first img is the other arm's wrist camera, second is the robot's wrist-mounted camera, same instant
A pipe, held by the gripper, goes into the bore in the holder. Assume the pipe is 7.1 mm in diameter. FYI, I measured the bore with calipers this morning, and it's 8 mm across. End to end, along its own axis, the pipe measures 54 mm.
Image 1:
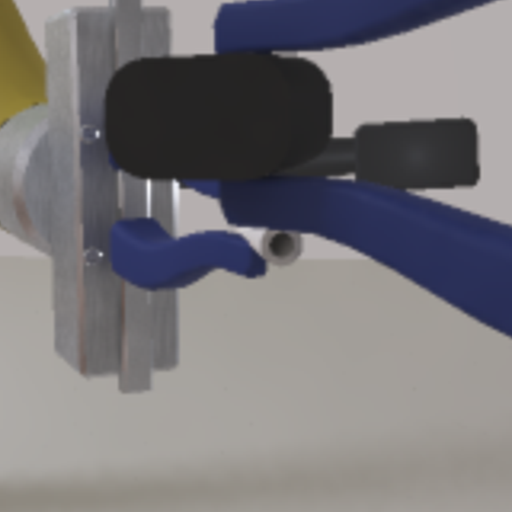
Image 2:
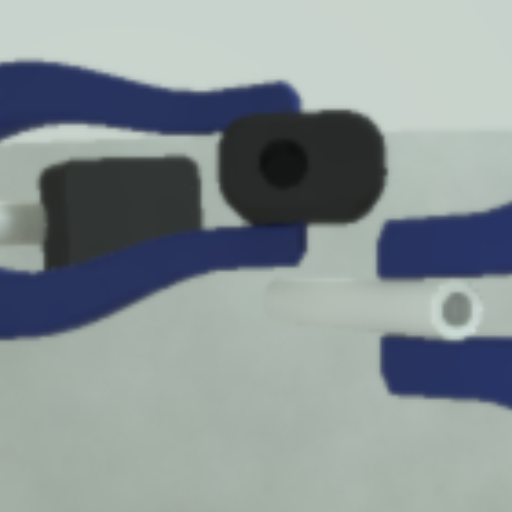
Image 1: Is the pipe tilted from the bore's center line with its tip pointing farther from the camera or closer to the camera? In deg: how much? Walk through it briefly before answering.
Tip at (281, 245)
20 mm back along its center line: (266, 232)
If it were straight, that would be at (311, 228)
The difference has a component of 41.2 px farther from the camera
At about 5.19 px/mm, that's 41.2 / 5.19 = 7.9 mm
Its tail end leans asin(7.9 / 20) = 23° that way, so its tip points closer to the camera
Answer: 23° closer
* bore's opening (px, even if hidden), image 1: (270, 111)
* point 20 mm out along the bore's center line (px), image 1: (301, 107)
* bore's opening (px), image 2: (283, 163)
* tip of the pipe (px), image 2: (283, 300)
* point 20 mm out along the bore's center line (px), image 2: (279, 148)
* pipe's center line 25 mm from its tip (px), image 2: (351, 304)
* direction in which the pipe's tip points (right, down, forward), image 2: [-0.26, -0.01, 0.97]
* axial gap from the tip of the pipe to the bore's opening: 2.3 mm
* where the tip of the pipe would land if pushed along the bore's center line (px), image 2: (283, 300)
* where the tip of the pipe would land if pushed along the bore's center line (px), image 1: (278, 247)
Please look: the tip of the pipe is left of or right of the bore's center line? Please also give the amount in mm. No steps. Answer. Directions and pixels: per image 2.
0.0 mm
